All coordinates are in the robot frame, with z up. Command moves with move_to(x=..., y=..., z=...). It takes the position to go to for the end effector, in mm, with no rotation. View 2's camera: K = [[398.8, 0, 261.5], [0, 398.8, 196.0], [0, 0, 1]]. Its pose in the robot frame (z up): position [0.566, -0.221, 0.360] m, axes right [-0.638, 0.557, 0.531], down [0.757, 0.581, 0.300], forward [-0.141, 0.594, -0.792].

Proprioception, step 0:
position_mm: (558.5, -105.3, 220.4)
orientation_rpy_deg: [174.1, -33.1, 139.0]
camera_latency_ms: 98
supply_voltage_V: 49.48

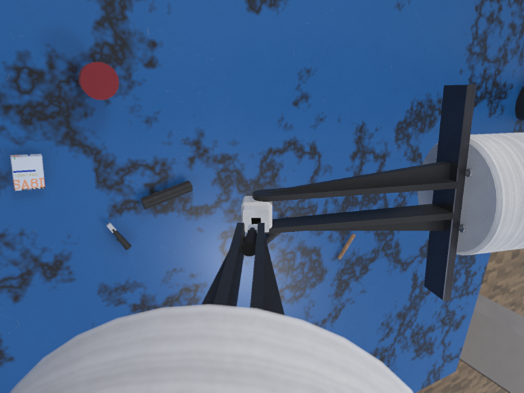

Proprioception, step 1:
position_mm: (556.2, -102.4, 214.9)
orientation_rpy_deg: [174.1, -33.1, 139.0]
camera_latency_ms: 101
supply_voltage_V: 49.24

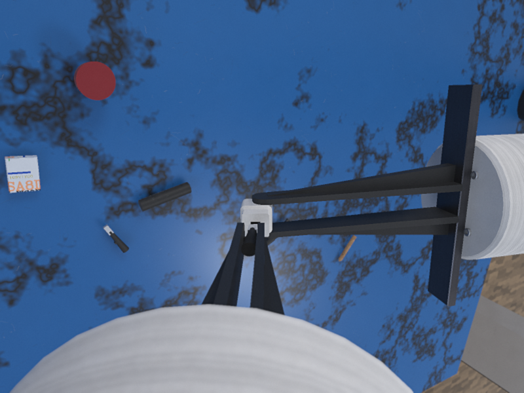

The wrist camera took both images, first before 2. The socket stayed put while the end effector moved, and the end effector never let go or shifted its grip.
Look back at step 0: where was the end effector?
(558.5, -105.3, 220.4)
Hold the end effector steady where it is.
move_to(x=556.2, y=-102.4, z=214.9)
